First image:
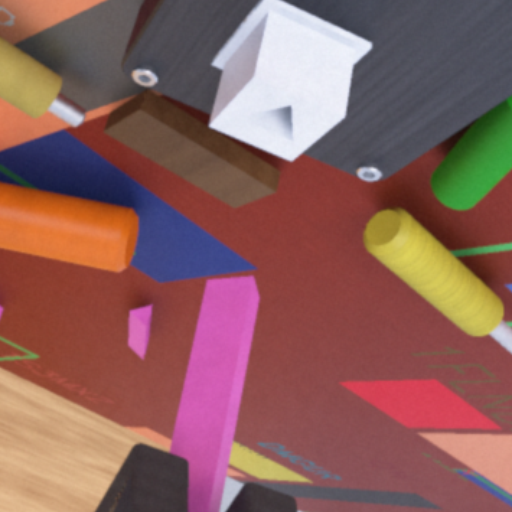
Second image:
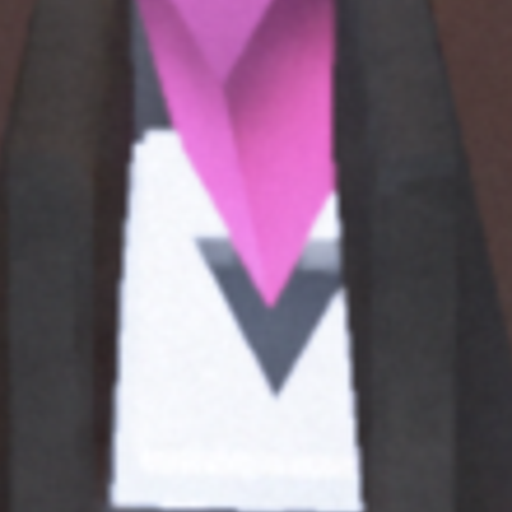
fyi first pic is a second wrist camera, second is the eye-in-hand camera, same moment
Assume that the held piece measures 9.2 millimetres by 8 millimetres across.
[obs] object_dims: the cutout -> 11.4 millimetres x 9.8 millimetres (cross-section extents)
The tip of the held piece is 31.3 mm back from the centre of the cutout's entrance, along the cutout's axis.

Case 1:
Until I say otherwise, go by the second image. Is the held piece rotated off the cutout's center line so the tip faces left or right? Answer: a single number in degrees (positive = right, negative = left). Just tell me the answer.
1
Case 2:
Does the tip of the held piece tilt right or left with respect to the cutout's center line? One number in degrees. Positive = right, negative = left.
1
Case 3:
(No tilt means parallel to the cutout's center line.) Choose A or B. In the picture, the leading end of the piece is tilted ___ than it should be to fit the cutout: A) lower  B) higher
A
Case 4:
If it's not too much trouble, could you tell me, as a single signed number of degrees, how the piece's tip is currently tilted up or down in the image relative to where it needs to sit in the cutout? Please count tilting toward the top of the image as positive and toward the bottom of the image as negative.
-2°
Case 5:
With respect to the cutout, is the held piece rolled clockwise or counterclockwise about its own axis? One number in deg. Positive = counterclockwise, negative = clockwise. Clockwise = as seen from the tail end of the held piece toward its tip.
2
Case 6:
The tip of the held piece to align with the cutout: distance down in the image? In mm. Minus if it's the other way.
0.0
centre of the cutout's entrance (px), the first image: (274, 121)
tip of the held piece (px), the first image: (239, 284)
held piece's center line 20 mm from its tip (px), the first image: (214, 413)
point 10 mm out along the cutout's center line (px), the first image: (264, 169)
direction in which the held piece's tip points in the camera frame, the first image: [0.22, -0.85, 0.49]
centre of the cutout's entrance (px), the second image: (278, 290)
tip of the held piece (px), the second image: (269, 202)
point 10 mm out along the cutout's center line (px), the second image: (275, 266)
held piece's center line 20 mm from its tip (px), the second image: (252, 107)
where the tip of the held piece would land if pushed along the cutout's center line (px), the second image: (278, 290)
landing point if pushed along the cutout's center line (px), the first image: (273, 121)
